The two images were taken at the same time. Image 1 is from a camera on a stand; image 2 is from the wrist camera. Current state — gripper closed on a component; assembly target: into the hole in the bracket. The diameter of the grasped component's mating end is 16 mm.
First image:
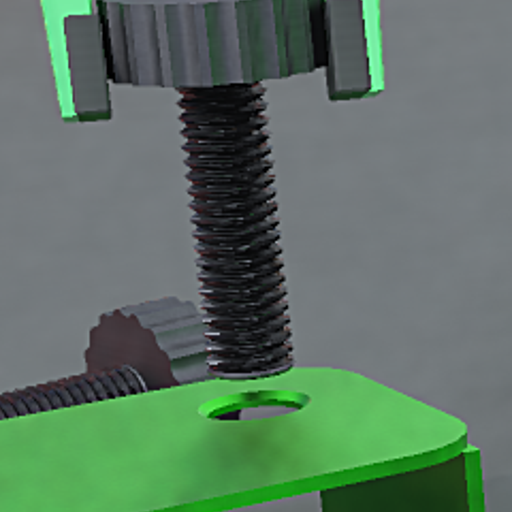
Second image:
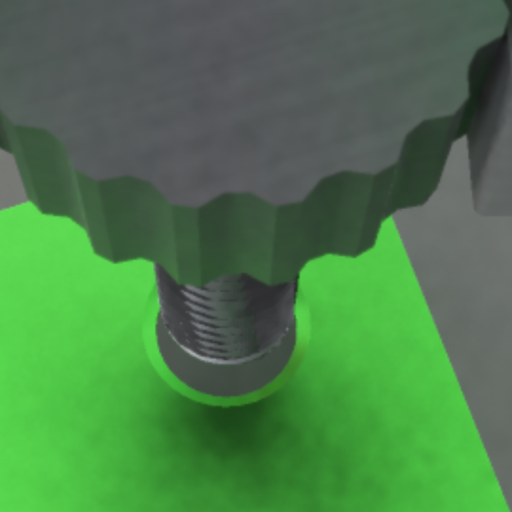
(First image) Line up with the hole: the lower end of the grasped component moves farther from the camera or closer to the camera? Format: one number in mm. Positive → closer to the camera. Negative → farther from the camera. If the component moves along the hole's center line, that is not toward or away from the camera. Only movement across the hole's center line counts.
0
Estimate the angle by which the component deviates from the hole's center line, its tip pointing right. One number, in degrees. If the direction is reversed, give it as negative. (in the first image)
0
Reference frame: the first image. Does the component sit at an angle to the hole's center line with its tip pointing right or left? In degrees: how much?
0°
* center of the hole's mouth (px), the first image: [254, 405]
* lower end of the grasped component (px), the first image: [251, 370]
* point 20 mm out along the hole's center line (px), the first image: [242, 296]
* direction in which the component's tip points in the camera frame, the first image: [0.04, 0.95, 0.30]
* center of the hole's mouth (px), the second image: [226, 325]
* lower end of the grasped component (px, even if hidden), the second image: [227, 302]
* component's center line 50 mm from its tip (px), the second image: [228, 78]
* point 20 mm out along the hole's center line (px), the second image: [225, 261]
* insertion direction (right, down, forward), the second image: [0.00, 0.22, 0.97]
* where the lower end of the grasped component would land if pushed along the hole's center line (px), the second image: [227, 321]
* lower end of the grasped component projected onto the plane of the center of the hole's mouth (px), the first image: [255, 404]
